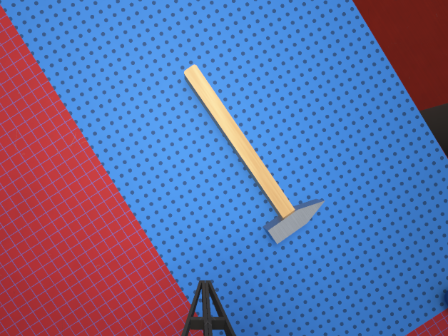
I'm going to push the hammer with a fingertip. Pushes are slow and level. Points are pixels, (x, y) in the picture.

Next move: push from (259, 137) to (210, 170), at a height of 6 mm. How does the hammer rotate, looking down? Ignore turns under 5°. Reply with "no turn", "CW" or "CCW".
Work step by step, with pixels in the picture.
In the picture, it goes mostly left.
The center of mass is at (281, 208).
The push's line passes above the center of mass.
Pushing left, above the center of mass, turns it counterclockwise.
Answer: CCW
